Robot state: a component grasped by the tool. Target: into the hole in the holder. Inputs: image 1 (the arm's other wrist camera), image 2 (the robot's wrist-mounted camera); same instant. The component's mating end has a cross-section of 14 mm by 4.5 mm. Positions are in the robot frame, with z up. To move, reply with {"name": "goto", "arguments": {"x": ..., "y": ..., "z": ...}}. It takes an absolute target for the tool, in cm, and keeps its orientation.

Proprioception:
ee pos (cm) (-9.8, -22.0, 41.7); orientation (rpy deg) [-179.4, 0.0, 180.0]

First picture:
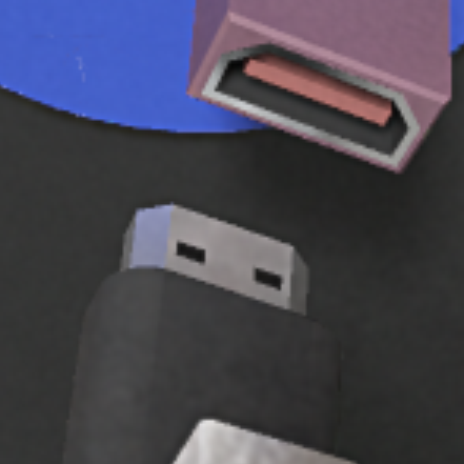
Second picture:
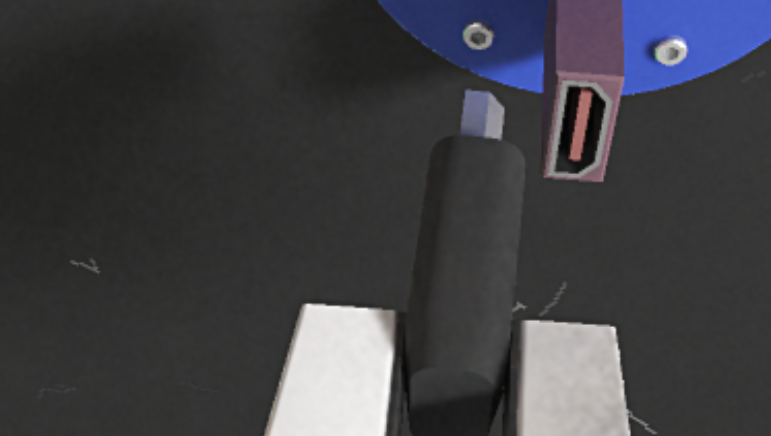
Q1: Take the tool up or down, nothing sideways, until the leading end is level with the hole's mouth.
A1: {"name": "goto", "arguments": {"x": -9.8, "y": -22.0, "z": 41.3}}
